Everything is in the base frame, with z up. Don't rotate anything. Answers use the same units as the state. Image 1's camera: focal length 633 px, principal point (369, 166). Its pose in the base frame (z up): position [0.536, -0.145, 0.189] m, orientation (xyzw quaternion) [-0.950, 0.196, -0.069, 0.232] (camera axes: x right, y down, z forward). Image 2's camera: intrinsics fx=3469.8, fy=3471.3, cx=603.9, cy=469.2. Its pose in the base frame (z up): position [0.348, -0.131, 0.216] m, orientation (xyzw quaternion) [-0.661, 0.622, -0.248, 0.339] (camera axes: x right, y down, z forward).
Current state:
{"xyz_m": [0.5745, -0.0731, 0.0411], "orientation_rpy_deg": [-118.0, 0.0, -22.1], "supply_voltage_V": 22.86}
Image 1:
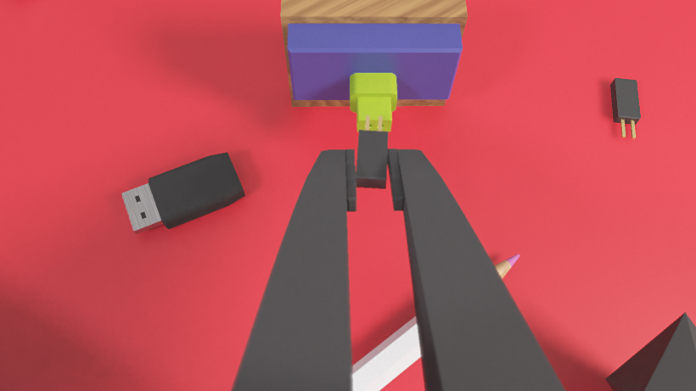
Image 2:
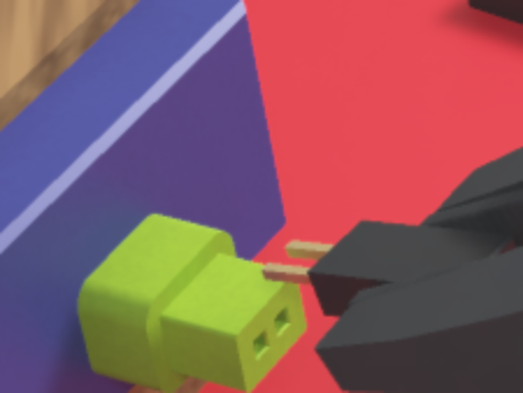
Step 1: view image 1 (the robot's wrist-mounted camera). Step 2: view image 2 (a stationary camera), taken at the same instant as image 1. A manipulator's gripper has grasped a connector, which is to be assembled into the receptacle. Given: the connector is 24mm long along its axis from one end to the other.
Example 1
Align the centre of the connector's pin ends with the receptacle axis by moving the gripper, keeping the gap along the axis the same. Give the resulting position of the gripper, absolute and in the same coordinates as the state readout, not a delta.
[0.5751, -0.0733, 0.0318]

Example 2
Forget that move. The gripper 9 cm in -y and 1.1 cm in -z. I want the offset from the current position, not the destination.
[0.0000, -0.0900, -0.0110]
